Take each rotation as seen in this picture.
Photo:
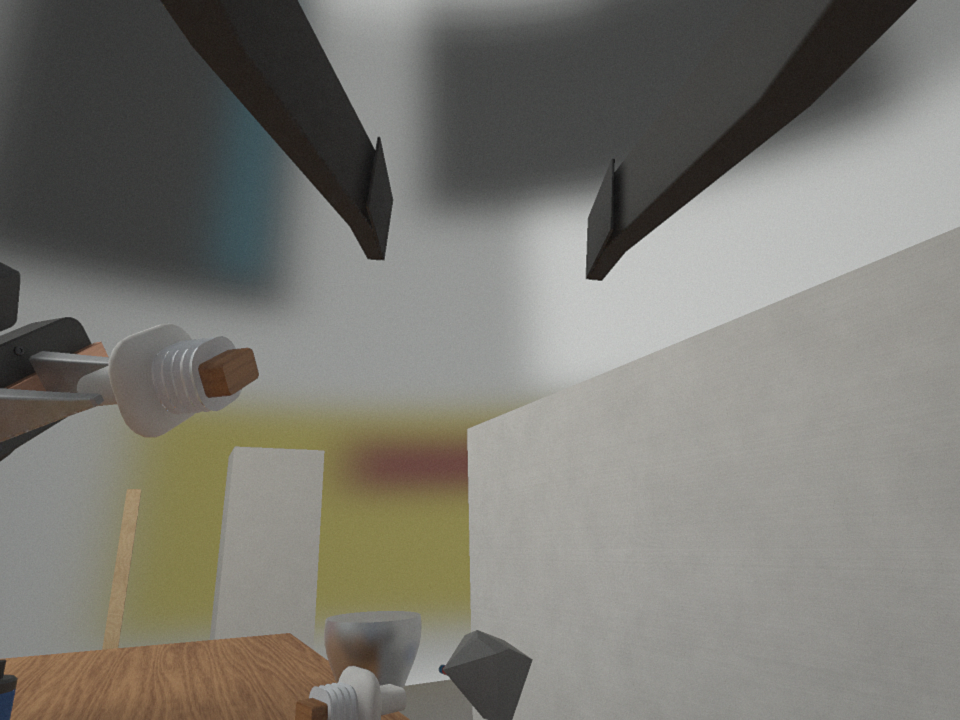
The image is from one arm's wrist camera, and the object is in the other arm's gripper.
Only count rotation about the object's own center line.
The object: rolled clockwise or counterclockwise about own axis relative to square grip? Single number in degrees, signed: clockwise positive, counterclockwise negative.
7
